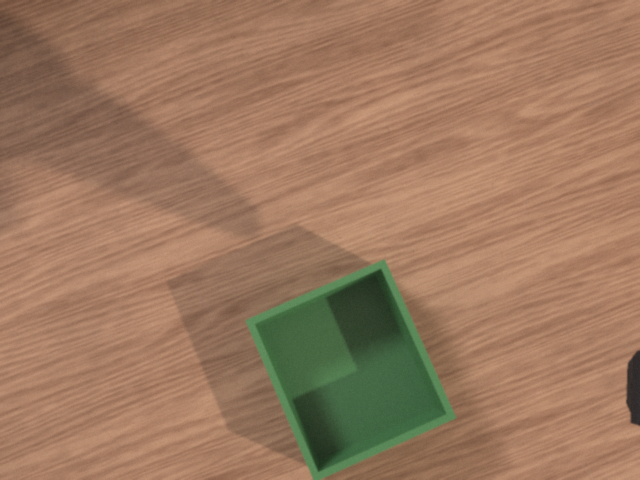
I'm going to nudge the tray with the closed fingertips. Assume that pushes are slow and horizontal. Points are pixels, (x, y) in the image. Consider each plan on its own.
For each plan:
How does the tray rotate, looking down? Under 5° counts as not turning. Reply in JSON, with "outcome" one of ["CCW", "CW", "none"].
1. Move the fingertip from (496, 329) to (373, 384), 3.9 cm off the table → {"outcome": "CW"}
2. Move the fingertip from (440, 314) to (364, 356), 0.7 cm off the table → {"outcome": "none"}
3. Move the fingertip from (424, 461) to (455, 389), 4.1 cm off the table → {"outcome": "CCW"}
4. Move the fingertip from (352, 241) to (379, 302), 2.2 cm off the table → {"outcome": "CW"}
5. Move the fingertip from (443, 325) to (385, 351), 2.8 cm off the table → {"outcome": "none"}
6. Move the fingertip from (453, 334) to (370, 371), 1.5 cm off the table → {"outcome": "CW"}
